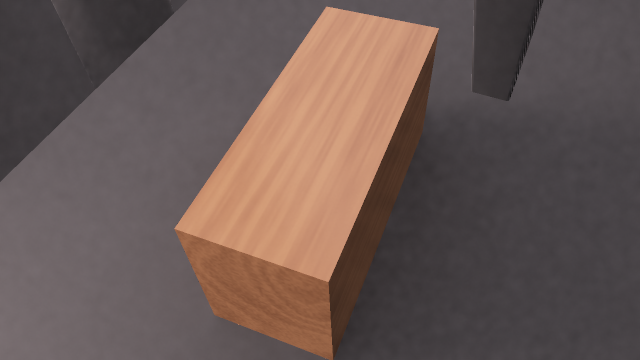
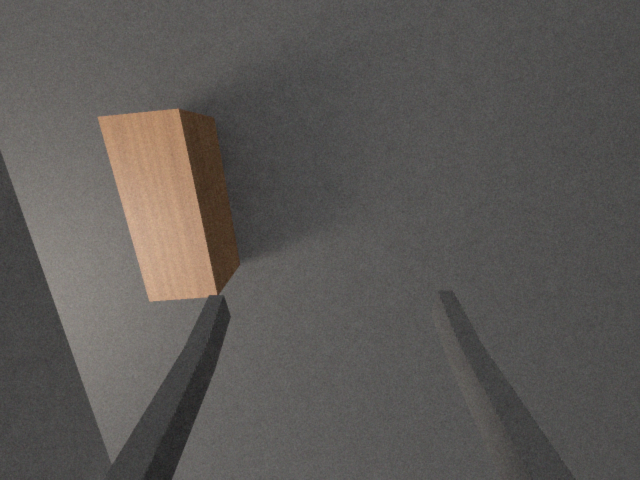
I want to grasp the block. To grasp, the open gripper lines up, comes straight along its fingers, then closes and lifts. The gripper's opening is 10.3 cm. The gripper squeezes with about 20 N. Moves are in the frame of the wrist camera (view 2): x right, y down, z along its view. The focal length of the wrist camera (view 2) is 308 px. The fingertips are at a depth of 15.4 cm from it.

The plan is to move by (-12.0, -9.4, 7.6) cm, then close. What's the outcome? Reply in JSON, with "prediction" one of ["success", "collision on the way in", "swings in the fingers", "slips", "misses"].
{"prediction": "success"}

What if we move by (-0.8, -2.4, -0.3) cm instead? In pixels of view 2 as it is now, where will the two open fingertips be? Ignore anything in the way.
(210, 259) and (420, 254)

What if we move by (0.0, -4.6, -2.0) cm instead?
(213, 211) and (451, 205)

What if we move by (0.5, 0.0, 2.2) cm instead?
(247, 298) and (427, 294)

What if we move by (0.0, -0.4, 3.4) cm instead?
(244, 288) and (413, 285)

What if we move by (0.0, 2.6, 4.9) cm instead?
(249, 329) and (406, 327)

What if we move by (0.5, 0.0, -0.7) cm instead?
(234, 309) and (450, 305)

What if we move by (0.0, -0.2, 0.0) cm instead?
(227, 302) and (434, 298)

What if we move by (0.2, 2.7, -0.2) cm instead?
(231, 361) and (440, 358)
